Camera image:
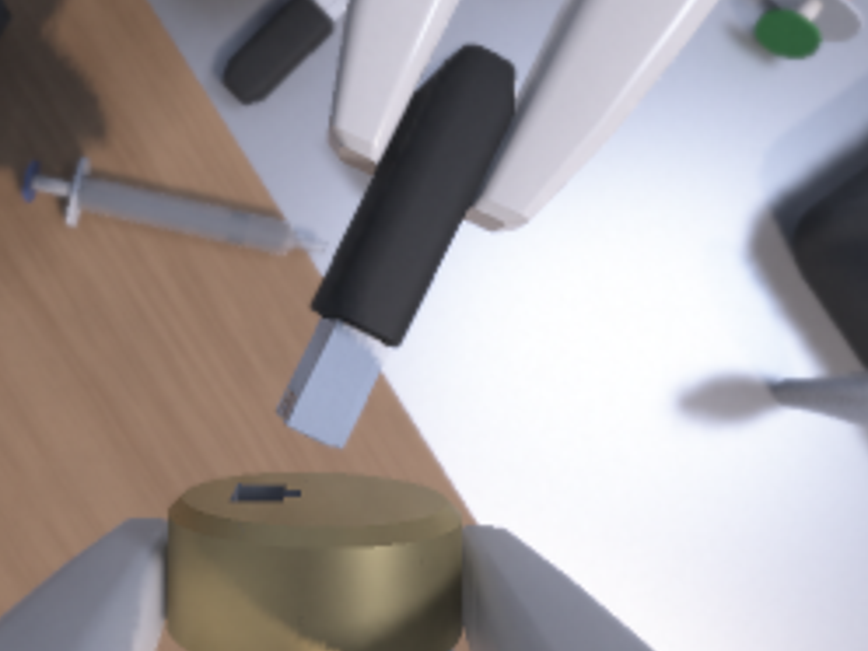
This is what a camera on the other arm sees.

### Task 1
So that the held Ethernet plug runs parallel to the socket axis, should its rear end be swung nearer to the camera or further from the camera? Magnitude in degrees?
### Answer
Nearer, 1 degree

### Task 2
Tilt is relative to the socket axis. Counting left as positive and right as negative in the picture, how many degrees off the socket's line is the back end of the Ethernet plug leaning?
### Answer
-26°

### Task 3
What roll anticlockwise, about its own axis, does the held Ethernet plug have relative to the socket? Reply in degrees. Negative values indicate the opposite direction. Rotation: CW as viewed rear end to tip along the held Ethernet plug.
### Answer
11

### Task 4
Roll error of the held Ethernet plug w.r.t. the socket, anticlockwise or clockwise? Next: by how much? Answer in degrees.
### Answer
Anticlockwise, 11 degrees

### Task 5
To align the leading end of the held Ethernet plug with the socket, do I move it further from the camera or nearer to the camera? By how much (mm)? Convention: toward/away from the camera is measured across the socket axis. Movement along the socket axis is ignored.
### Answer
Hard to tell from this view: probably between 4.0 mm nearer and 6.0 mm further. I'd look again from closer, or from another side.

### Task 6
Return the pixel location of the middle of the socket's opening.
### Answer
(259, 492)

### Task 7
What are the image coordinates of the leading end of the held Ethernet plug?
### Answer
(302, 429)

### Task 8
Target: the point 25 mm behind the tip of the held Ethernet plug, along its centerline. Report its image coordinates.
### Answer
(384, 261)

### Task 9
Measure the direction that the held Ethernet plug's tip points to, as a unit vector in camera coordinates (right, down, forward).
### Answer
[-0.44, 0.90, -0.02]

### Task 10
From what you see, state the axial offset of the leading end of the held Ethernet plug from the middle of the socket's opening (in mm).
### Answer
8.8 mm

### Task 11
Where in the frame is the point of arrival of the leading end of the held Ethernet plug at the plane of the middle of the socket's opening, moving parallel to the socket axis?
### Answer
(301, 495)
